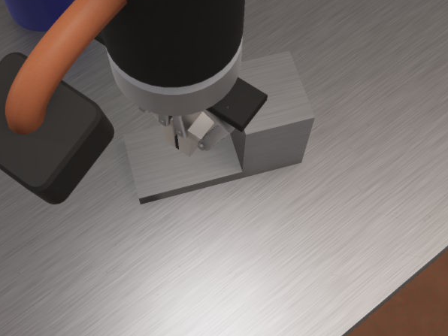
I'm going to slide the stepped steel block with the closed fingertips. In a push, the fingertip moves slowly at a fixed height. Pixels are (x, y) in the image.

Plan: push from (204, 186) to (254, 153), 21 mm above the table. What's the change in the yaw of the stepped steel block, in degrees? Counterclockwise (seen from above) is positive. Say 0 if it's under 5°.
23
